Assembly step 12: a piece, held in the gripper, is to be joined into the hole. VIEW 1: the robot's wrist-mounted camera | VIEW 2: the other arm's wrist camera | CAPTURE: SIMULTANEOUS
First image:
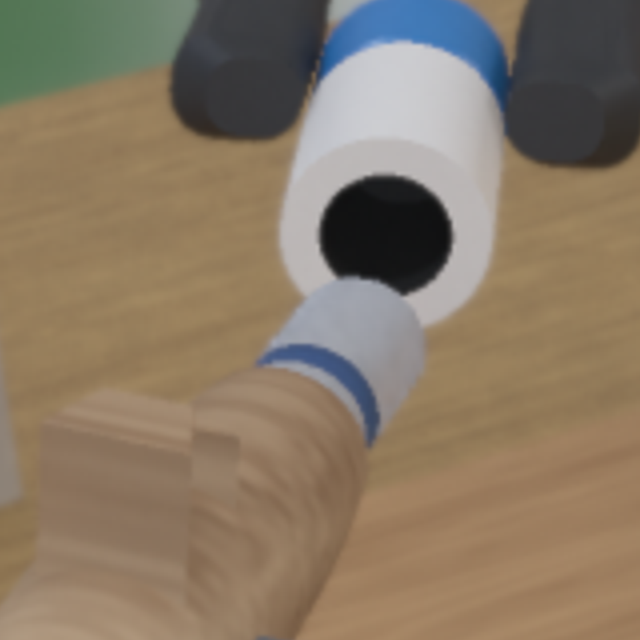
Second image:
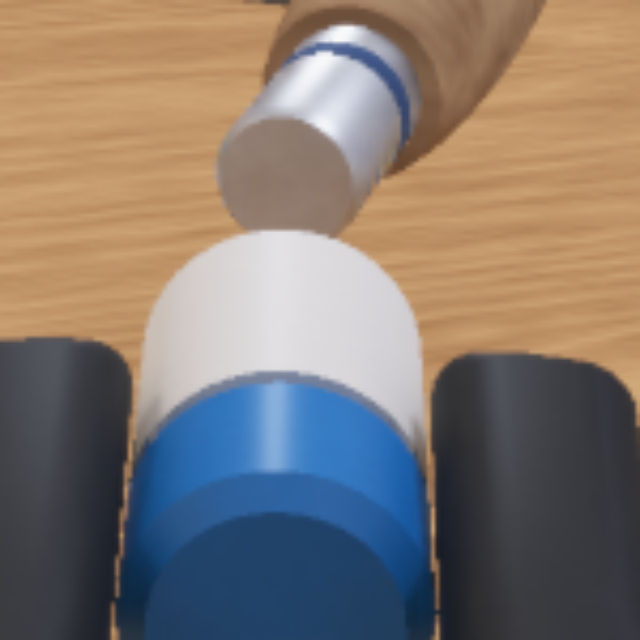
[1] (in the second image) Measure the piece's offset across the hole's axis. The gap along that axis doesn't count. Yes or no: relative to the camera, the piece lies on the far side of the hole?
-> No
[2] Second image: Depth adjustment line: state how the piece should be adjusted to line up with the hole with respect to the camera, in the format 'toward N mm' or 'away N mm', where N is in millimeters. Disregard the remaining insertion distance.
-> away 1.7 mm
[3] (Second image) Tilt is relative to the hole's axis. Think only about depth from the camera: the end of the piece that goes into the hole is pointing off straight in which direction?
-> Toward the camera
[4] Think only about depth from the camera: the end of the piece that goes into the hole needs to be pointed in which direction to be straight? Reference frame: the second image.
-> Away from the camera
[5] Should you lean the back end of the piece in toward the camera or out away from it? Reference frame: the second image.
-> toward
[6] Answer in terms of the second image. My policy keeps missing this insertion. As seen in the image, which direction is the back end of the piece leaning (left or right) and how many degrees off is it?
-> Right, 13 degrees
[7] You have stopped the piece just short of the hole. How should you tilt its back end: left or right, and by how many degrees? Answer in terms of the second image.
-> Left, 13°
